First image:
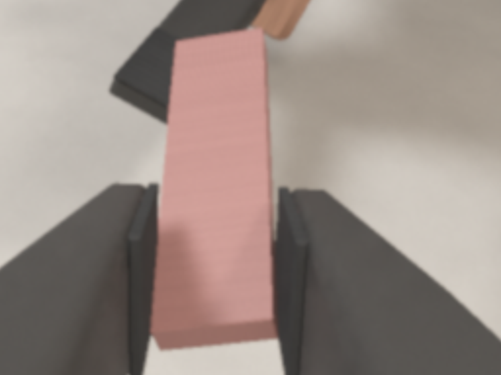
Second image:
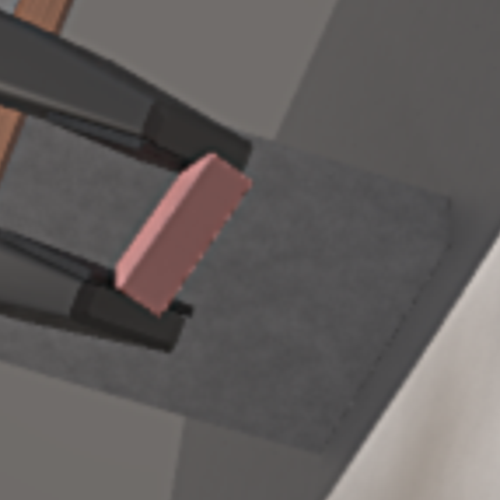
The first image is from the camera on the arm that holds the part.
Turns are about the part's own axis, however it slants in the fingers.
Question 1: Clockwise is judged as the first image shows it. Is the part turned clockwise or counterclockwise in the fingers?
Counterclockwise
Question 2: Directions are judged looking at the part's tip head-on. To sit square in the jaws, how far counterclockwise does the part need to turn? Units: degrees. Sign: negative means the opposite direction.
+13
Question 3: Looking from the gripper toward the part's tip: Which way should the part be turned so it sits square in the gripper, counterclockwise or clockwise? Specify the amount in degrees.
Clockwise, 13°
